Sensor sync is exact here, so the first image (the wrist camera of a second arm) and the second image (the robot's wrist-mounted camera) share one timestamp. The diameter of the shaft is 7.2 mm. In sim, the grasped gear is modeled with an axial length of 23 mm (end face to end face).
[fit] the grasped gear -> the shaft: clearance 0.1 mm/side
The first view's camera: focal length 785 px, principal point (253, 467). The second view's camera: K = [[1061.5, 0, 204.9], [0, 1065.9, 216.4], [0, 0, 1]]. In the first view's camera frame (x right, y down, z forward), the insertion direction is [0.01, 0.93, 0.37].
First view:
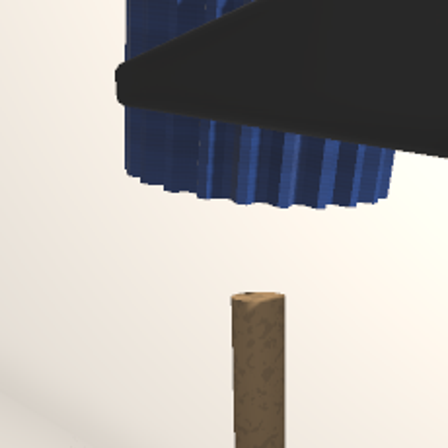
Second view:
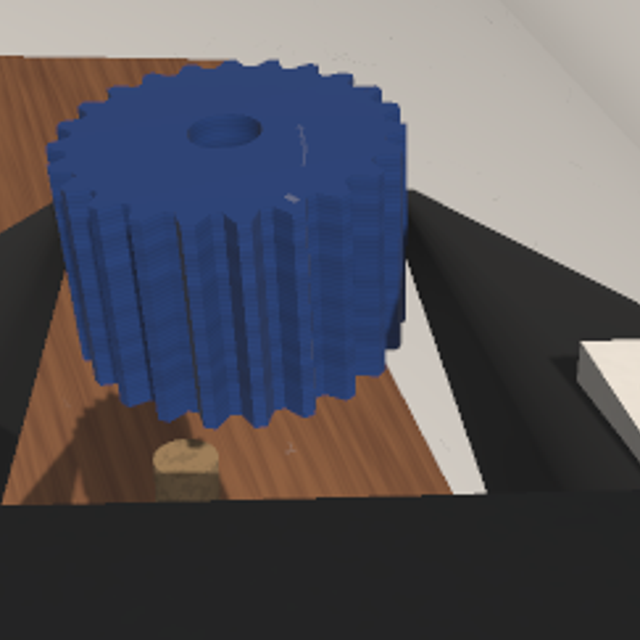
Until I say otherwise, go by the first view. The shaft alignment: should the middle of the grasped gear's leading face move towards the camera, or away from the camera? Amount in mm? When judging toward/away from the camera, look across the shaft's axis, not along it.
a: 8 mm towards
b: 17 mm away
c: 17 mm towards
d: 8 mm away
a

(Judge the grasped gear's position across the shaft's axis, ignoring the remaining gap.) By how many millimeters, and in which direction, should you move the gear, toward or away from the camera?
8 mm toward the camera

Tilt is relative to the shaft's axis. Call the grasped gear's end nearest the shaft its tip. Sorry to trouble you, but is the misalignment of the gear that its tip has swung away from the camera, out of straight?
Yes

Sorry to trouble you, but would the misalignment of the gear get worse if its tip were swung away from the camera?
Yes

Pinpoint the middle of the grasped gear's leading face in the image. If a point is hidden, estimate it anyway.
(257, 178)

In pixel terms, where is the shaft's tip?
(258, 296)

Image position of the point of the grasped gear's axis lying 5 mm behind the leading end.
(260, 138)

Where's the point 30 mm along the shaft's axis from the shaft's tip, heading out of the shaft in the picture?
(255, 38)

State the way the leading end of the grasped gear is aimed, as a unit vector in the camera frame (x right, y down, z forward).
[-0.09, 0.86, 0.50]

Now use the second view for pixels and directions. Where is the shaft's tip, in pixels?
(185, 457)

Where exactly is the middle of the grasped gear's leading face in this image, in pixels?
(240, 317)

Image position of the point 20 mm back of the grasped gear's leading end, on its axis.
(226, 155)

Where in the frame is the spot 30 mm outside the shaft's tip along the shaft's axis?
(172, 201)

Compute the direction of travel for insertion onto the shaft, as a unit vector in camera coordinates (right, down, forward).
[0.04, 0.93, 0.37]

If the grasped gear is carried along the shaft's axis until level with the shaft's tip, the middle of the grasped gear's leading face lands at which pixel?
(244, 430)

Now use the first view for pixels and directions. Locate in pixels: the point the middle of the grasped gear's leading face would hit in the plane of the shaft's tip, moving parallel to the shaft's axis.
(258, 286)
